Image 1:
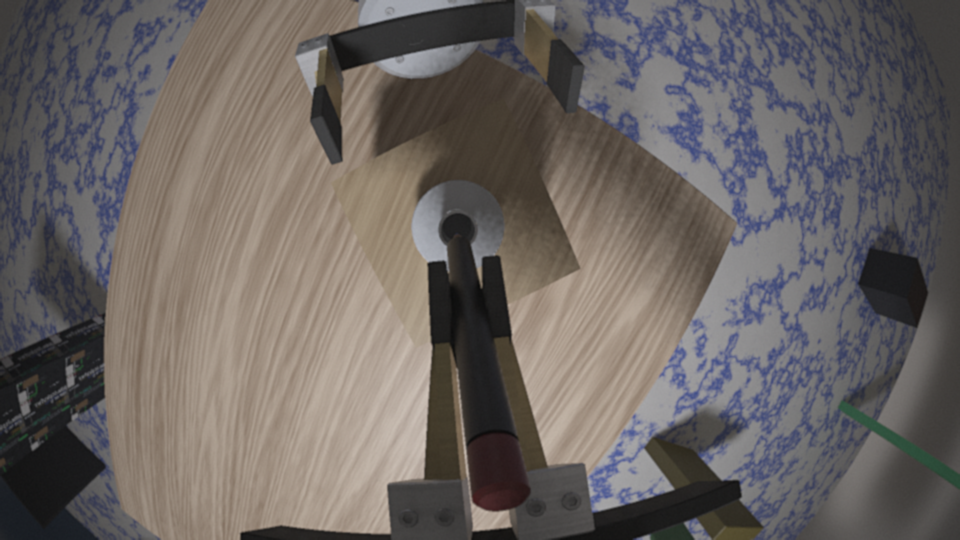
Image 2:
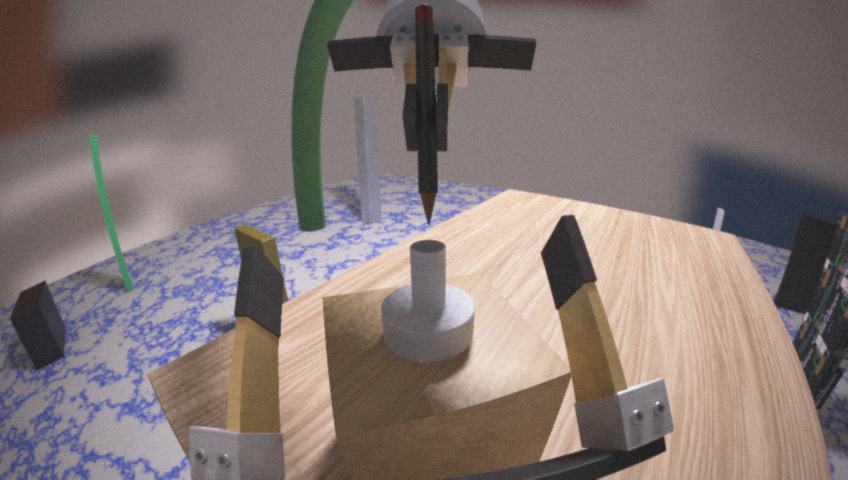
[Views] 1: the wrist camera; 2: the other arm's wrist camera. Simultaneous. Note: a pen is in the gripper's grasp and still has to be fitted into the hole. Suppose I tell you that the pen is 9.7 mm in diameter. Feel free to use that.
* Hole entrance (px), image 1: (457, 230)
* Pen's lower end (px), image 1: (456, 234)
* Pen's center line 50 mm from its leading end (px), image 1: (466, 292)
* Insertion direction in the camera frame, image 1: [-0.07, -0.18, 0.98]
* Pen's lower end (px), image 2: (428, 225)
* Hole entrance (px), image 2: (427, 246)
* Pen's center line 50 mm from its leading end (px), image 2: (426, 124)
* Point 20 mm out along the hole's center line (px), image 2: (427, 207)
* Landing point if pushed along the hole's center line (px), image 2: (429, 245)
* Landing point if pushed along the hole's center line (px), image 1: (456, 232)
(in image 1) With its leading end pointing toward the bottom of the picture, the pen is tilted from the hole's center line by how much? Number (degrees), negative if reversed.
-16
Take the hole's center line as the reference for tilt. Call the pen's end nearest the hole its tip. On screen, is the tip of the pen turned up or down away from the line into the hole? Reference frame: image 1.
up
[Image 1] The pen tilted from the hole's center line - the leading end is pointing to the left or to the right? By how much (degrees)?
Left, 2 degrees
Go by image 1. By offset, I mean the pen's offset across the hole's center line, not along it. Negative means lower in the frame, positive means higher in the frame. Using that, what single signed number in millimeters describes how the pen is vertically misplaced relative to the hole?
-1.0 mm
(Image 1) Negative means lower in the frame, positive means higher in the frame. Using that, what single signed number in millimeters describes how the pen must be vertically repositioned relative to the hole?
+1.0 mm
